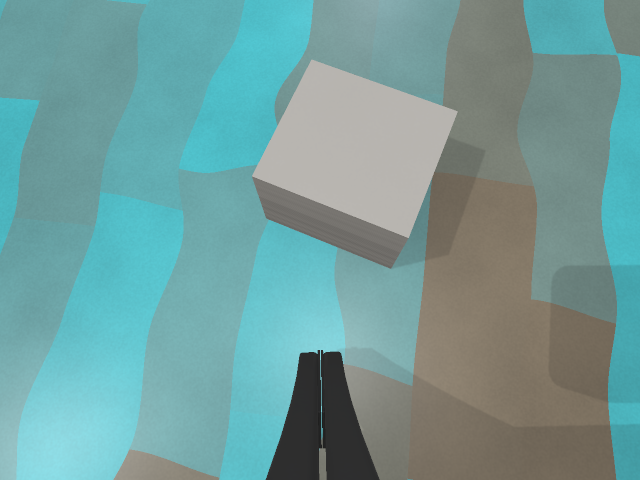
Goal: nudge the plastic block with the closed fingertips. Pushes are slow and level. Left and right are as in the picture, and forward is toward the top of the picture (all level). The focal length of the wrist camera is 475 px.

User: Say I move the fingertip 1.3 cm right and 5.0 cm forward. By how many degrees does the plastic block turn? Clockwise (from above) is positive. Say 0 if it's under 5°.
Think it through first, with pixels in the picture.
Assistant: The push goes from (320, 365) to (365, 188).
In the picture, it goes mostly up.
The center of mass is at (353, 169).
The push's line passes right of the center of mass.
Pushing up, right of the center of mass, turns it counterclockwise.
Answer: -21
